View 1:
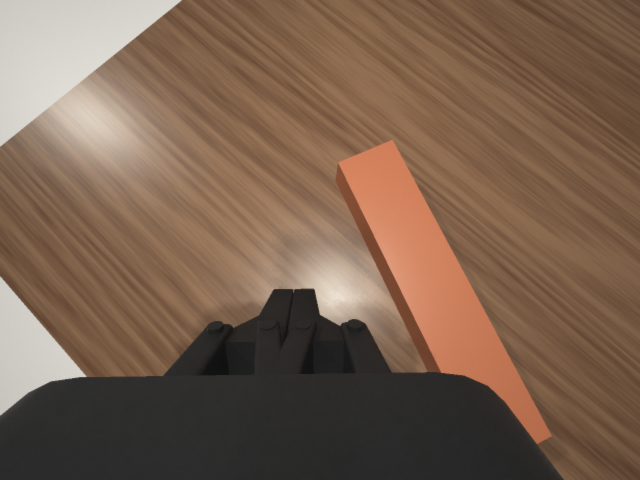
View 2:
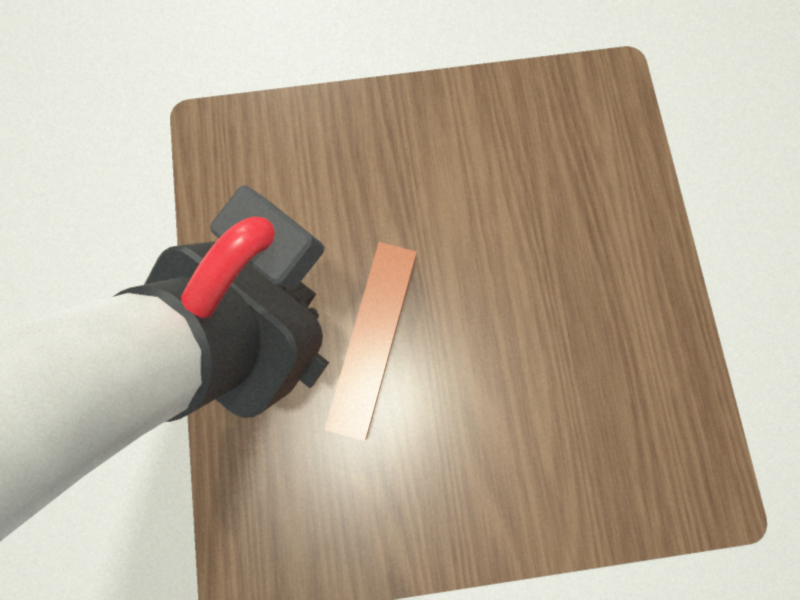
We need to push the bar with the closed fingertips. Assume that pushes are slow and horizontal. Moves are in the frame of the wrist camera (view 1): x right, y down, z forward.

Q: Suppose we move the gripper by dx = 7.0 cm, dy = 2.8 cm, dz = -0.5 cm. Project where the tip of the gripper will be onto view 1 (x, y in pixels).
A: (474, 390)

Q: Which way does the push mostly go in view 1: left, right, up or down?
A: right

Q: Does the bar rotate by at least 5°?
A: Yes

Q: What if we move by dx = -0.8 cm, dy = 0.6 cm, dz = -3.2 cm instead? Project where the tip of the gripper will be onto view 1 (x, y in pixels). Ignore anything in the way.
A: (258, 364)

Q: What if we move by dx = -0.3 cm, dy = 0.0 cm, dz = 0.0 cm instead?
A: (287, 314)
